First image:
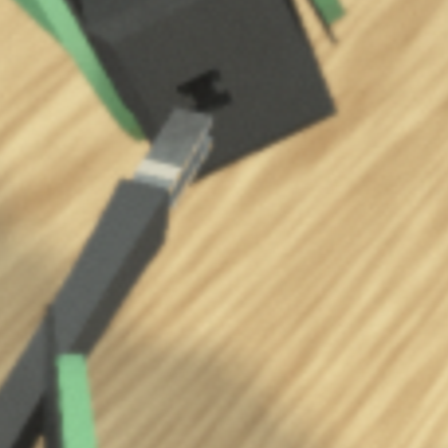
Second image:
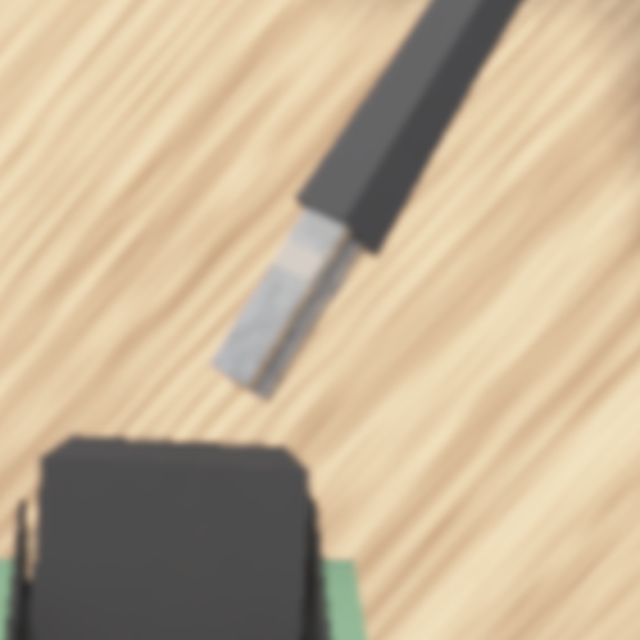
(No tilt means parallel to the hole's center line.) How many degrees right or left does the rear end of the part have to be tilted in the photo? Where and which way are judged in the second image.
29° left.
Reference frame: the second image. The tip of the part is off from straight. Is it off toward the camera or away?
away
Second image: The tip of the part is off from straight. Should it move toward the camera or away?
toward
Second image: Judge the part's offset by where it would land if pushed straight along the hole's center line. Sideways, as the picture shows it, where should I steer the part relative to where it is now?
Further left
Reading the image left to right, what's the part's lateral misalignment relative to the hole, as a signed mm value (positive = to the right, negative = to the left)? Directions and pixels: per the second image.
+1.7 mm
